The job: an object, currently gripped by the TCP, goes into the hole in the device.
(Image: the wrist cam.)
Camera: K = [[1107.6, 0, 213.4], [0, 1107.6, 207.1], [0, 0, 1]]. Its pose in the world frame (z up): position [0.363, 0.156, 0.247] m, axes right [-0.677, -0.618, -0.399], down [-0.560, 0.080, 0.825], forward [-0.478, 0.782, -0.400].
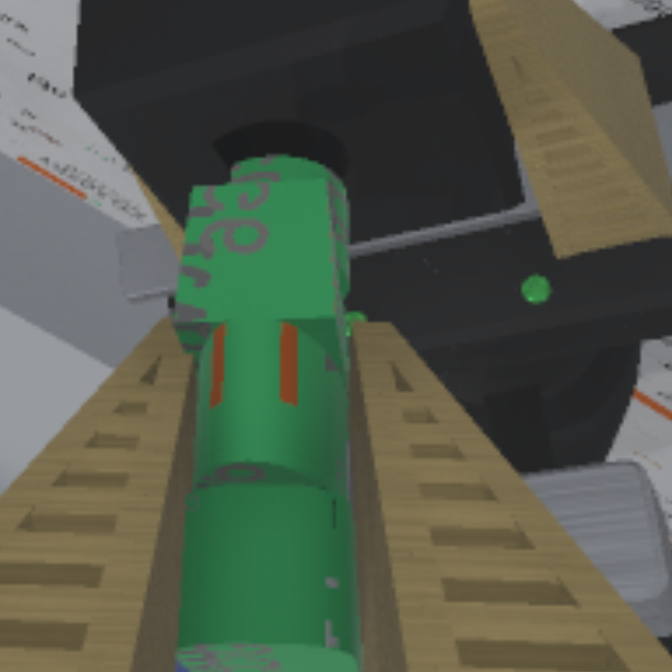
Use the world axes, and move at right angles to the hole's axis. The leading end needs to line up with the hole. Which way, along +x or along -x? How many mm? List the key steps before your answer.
Move right ≈ -0.1 mm, along [-0.62, -0.67, -0.41]
Move to the far side ≈ 5.2 mm, along [-0.76, 0.65, 0.09]
x: -0.1 × -0.62 + 5.2 × -0.76 = -3.9 mm
Final answer: 3.9 mm -x

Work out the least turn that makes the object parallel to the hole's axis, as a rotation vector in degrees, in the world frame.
[3, -1, 0]

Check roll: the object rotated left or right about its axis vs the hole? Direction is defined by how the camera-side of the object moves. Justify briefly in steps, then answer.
Across its leading end, its midline runs from (227, 196) to (329, 190)
Matched to the hole, that would run from (230, 202) to (326, 184)
So it's rolled about 13° right
Final answer: right

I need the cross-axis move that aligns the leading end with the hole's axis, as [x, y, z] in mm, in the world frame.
[-3.9, 3.4, 0.5]

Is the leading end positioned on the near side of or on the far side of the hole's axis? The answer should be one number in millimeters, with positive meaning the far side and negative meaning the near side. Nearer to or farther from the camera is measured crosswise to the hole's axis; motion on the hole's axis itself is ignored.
-5.2

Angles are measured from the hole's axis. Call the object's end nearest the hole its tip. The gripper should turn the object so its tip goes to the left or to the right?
So the tip goes to the left.

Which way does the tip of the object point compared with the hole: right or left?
Right

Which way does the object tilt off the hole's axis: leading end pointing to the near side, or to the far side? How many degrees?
1 deg to the near side

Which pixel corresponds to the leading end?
(277, 193)

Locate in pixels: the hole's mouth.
(276, 165)

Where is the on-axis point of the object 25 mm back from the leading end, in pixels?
(275, 401)

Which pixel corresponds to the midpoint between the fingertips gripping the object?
(275, 366)

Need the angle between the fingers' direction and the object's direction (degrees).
34

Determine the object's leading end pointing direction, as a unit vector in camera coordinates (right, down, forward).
[0.04, -0.84, 0.54]

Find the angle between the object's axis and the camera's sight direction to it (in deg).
57

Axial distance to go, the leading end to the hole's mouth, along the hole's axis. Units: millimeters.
7.6 mm

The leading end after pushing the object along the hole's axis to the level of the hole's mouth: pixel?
(275, 139)

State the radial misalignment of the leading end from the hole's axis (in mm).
5.2
